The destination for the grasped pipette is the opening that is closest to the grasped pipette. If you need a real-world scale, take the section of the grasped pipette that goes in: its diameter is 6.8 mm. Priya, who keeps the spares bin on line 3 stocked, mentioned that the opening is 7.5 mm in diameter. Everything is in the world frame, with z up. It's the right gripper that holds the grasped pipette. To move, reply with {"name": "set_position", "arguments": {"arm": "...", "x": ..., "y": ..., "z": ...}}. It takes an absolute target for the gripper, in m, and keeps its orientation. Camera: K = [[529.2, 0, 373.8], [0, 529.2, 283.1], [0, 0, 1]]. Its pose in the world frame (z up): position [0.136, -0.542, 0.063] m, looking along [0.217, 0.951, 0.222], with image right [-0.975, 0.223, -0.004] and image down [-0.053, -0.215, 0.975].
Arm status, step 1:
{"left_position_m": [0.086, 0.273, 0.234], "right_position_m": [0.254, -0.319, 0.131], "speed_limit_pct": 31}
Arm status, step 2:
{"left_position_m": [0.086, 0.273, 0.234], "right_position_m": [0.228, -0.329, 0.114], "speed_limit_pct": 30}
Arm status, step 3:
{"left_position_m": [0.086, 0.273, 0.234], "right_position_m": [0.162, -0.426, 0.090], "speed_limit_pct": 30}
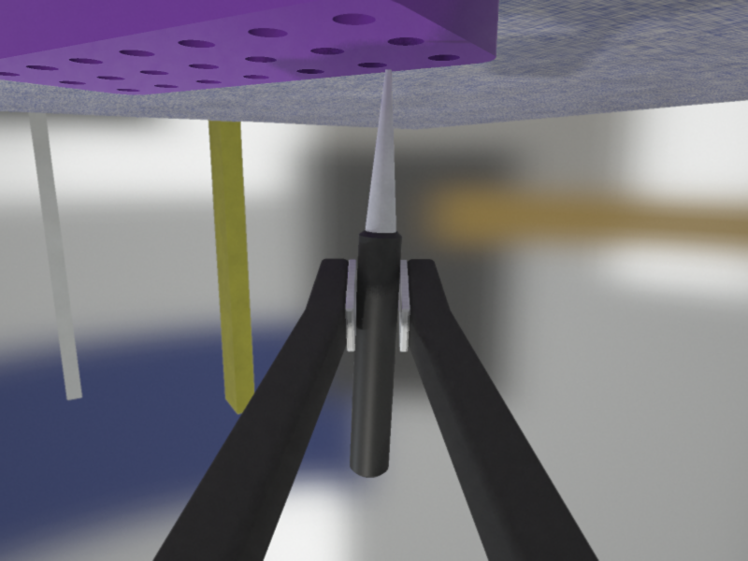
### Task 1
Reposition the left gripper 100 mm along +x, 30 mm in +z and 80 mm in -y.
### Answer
{"name": "set_position", "arguments": {"arm": "left", "x": 0.186, "y": 0.193, "z": 0.264}}

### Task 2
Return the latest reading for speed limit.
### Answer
30%

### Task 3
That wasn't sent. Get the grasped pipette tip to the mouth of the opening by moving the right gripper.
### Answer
{"name": "set_position", "arguments": {"arm": "right", "x": 0.159, "y": -0.425, "z": 0.085}}
